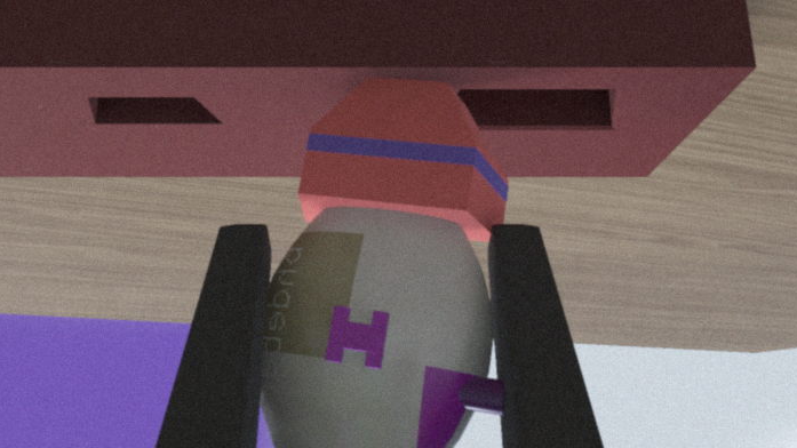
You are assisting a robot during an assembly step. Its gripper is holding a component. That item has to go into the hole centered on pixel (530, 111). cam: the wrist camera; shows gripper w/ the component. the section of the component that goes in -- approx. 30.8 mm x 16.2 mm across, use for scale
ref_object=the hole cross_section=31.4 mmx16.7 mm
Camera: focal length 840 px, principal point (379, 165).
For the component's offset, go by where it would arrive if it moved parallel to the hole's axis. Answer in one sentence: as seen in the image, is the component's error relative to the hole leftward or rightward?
Its error is leftward.

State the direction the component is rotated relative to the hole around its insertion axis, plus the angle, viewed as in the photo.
counterclockwise, 11°

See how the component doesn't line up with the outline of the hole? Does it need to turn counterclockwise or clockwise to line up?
clockwise

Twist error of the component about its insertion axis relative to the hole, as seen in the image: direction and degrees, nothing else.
counterclockwise 11°

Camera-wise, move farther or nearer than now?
Farther

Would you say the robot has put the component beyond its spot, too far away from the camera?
No

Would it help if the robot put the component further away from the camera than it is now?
Yes

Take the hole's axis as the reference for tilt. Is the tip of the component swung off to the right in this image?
Yes.

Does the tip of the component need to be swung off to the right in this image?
No.

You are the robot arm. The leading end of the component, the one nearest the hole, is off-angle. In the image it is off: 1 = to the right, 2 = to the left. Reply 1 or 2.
1
